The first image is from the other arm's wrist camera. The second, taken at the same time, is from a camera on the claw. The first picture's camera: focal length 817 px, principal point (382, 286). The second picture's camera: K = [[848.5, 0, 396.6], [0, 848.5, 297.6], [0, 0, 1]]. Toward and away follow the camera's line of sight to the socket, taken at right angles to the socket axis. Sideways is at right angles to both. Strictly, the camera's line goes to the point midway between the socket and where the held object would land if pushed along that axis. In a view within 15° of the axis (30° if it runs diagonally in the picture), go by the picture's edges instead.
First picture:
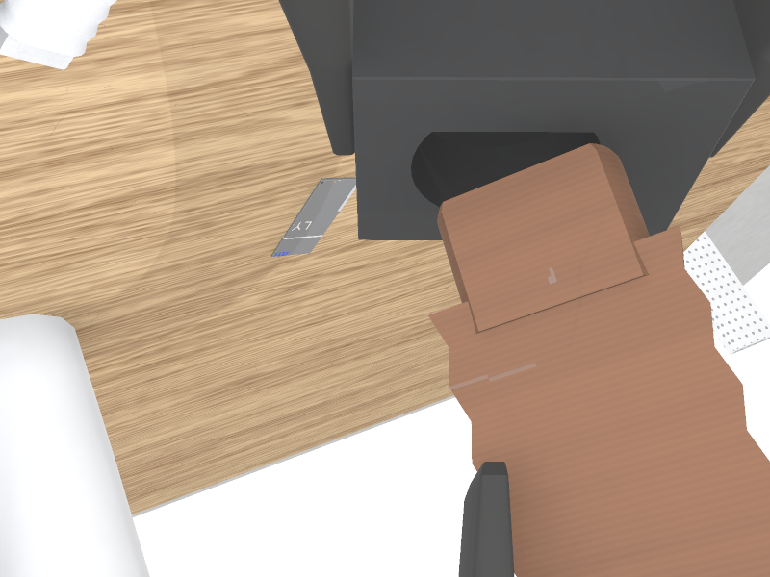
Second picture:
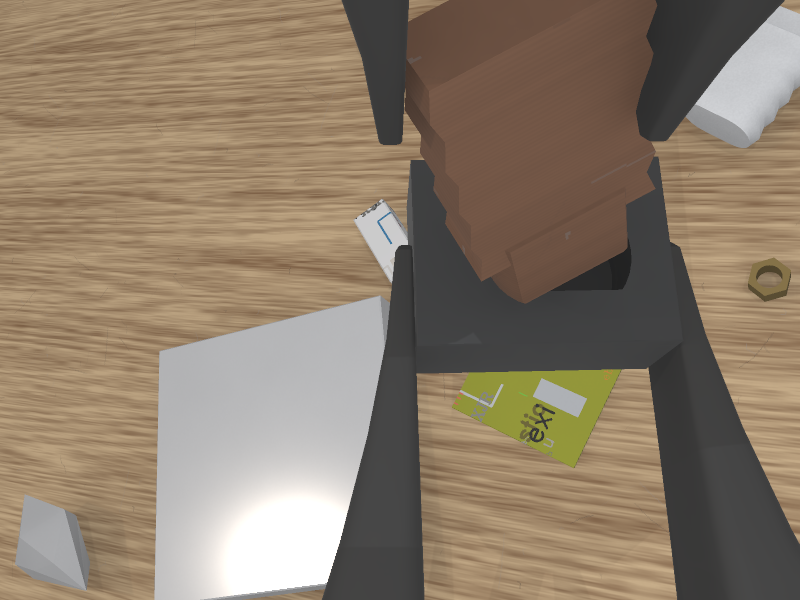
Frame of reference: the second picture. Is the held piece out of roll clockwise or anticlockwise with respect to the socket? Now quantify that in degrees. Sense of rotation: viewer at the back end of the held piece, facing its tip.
24° anticlockwise

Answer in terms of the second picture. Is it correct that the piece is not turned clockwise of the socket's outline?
Yes

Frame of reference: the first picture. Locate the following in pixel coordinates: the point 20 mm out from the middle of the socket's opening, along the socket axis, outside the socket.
(521, 353)

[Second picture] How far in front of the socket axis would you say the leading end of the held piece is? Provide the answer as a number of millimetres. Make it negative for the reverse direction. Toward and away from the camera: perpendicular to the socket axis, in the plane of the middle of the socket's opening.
+2

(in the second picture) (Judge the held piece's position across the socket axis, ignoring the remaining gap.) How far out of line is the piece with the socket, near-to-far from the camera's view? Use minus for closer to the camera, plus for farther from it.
-2 mm

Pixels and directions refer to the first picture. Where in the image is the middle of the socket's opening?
(505, 167)

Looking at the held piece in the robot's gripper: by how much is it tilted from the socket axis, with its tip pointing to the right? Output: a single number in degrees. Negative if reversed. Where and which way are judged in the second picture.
+20

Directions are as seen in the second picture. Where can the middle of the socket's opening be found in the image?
(561, 252)

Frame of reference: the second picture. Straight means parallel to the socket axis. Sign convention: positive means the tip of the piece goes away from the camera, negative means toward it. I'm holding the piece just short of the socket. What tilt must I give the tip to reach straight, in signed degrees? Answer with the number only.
3

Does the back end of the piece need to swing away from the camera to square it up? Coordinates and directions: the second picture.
No

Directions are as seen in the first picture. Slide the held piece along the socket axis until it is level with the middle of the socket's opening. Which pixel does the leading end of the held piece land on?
(522, 161)

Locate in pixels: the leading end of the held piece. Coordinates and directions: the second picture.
(555, 250)

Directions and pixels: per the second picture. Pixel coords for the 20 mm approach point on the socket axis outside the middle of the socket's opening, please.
(599, 187)

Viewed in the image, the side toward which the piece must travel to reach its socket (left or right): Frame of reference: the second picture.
Right

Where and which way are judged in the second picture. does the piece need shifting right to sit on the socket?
yes

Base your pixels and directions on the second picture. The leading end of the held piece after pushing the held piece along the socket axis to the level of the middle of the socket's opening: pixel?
(550, 258)

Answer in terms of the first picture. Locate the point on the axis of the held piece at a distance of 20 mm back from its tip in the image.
(594, 388)

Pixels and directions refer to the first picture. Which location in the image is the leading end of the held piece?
(525, 187)

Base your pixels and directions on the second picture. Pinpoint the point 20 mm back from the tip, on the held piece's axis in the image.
(538, 152)
